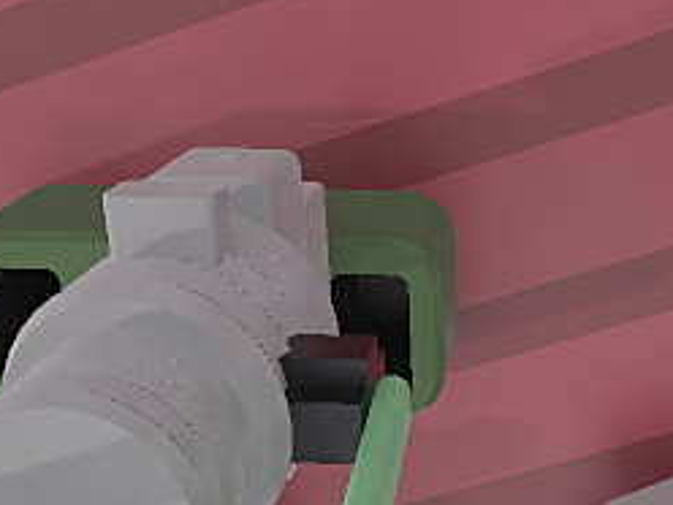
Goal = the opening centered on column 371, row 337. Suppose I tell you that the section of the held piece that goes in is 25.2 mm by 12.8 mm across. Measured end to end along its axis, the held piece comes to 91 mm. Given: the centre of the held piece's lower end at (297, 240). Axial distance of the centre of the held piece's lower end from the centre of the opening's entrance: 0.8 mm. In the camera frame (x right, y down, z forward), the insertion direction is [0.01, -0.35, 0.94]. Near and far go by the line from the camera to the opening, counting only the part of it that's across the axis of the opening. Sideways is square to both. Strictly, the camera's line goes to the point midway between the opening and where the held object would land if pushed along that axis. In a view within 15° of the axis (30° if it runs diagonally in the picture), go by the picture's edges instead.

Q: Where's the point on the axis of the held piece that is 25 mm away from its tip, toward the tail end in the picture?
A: (258, 289)
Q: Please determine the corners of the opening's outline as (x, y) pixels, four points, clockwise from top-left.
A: (328, 273), (408, 275), (412, 397), (336, 396)
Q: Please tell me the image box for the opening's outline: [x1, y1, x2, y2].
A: [328, 273, 412, 397]
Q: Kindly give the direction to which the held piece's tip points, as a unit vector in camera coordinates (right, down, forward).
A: [0.04, -0.30, 0.95]
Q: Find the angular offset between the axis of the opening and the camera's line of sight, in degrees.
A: 30
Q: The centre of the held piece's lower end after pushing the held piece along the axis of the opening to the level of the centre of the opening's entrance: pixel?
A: (298, 239)
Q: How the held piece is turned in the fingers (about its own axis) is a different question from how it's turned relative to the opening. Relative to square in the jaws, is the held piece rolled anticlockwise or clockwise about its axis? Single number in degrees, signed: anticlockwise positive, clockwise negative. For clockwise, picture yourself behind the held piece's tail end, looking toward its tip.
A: 0
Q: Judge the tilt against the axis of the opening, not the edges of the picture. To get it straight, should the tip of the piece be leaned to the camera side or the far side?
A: Lean it 2° to the camera side.
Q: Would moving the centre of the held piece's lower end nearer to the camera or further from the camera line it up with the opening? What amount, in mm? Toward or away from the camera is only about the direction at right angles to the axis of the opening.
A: 13.5 mm further
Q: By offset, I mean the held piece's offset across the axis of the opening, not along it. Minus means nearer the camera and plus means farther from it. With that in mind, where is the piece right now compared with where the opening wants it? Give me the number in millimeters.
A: -13.5 mm
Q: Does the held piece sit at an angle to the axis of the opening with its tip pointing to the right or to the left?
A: Right
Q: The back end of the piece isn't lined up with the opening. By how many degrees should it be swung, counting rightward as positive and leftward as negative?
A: +3°
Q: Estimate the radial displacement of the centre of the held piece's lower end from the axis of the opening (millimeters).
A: 25.9
